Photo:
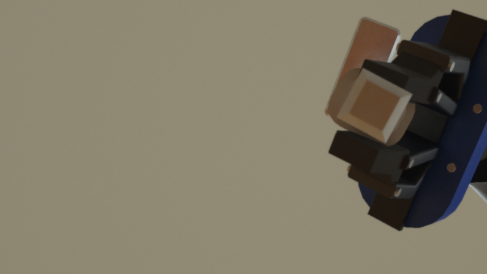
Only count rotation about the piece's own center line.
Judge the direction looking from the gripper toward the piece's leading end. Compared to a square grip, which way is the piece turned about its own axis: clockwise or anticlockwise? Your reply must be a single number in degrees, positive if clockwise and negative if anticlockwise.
-7
